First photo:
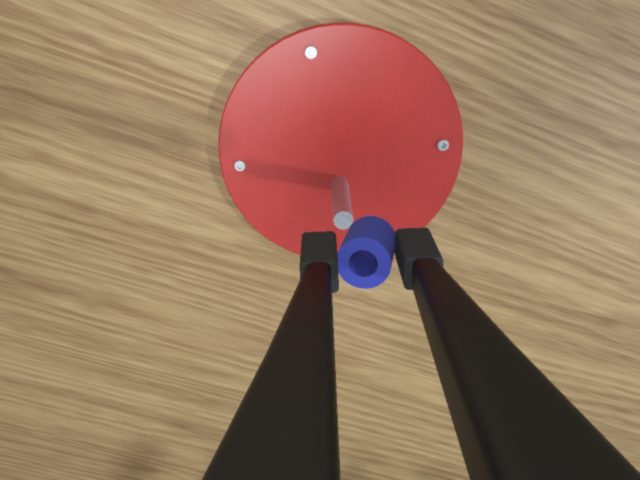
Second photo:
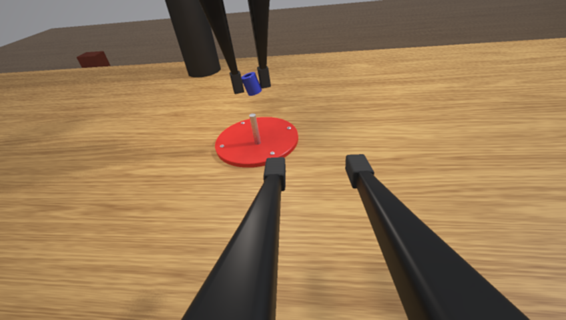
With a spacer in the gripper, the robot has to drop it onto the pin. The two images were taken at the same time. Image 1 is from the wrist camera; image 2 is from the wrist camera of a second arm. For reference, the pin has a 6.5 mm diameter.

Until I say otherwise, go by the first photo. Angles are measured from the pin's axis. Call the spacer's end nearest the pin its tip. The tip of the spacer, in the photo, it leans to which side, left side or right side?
right

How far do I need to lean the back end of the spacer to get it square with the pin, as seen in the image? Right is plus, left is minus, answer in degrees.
11°

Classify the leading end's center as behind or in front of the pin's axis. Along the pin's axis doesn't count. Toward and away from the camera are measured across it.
in front

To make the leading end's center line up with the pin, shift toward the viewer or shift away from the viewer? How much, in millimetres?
2.6 mm away

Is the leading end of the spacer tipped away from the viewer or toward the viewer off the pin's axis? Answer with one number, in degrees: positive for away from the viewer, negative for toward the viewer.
7

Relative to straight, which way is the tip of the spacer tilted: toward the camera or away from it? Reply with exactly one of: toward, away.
away
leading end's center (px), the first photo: x=371, y=239
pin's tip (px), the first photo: x=343, y=220
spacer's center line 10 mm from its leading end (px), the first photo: x=367, y=252
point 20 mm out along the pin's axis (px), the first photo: x=346, y=248
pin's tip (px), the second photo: x=252, y=115
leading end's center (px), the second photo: x=255, y=92
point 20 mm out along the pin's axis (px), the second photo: x=248, y=96
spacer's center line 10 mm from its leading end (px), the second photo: x=251, y=83
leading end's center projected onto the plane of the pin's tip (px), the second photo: x=258, y=112
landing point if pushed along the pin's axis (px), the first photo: x=365, y=209

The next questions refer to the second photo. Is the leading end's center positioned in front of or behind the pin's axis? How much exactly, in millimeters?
4.3 mm behind

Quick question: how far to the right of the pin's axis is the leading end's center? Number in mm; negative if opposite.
6.9

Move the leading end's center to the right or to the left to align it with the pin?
left
